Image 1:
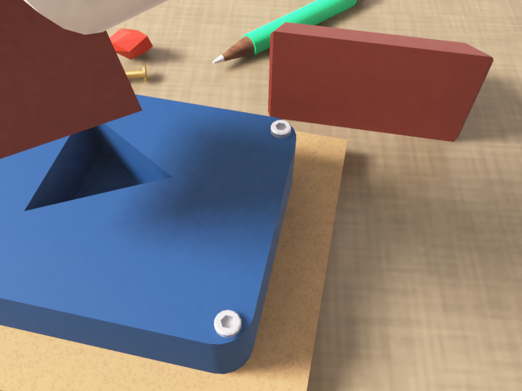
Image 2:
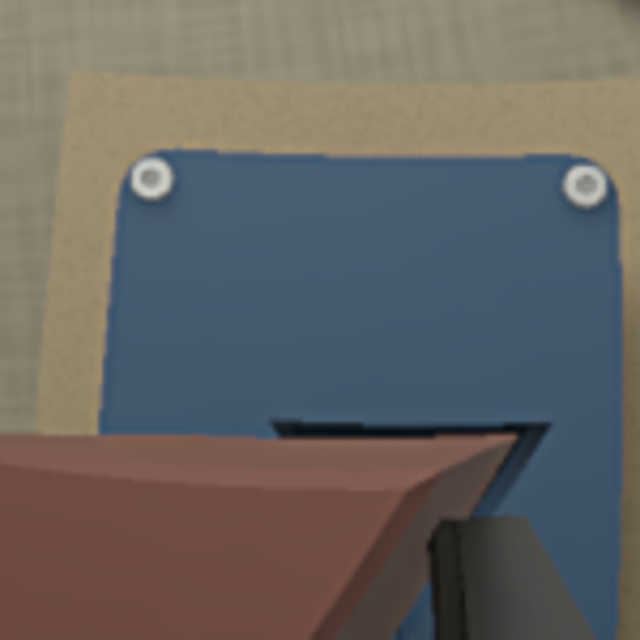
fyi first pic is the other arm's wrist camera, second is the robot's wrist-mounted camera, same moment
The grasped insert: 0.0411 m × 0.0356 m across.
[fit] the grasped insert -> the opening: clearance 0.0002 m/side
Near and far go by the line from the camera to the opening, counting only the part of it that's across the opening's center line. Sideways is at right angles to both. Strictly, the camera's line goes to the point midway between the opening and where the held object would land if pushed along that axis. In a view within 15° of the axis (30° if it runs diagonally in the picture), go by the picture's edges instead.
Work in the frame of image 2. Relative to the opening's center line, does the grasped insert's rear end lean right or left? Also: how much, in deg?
Left, 9 deg

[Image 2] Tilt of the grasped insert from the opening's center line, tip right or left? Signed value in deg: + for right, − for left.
9

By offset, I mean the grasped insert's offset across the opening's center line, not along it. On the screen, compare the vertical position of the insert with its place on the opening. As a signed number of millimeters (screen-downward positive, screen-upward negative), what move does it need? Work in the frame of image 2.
+0.8 mm

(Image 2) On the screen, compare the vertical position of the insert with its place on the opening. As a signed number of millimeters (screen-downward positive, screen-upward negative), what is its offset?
-0.8 mm

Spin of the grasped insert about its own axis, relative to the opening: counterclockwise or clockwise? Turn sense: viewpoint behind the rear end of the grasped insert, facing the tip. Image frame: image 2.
Counterclockwise

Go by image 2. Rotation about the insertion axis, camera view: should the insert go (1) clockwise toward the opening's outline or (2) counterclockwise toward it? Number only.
1

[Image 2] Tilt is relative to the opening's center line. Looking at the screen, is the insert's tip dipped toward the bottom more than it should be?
Yes

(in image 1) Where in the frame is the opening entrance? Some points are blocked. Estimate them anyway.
x=95, y=162

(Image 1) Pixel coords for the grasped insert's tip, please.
x=51, y=105

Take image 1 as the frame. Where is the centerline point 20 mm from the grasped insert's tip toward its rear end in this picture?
x=10, y=45

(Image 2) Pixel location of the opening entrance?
x=408, y=499

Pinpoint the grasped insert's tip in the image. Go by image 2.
x=348, y=528

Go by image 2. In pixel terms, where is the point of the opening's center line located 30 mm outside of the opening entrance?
x=409, y=533

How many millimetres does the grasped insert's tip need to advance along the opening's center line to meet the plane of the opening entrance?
29.7 mm

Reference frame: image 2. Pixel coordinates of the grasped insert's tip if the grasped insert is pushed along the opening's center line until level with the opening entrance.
x=357, y=496

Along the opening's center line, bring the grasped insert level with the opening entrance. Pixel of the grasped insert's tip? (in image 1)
x=83, y=181

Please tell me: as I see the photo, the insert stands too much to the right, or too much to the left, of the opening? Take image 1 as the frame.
Too much to the left

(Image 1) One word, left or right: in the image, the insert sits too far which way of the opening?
left
